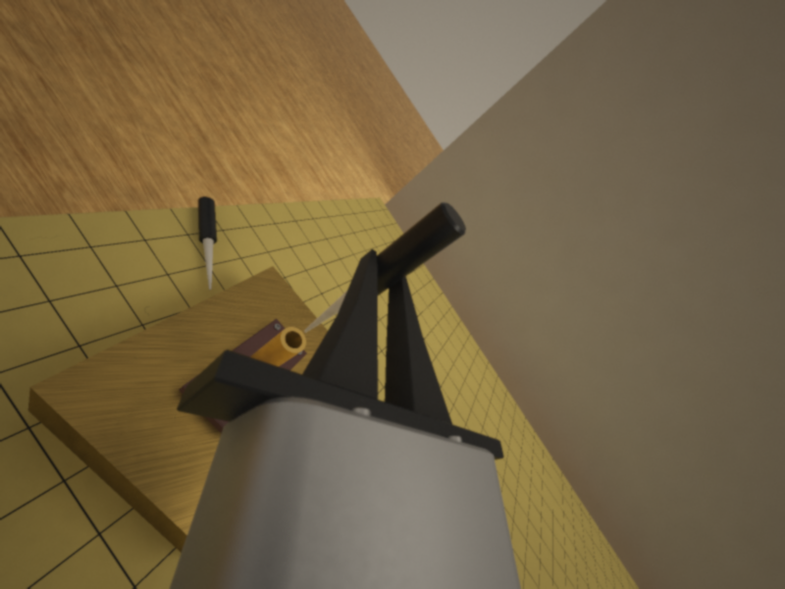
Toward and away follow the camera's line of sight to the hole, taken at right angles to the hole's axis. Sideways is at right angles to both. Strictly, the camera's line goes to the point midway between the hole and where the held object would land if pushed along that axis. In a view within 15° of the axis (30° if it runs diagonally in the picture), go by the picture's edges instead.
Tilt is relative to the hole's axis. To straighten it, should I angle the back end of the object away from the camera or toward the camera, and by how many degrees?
Toward the camera, 2 degrees
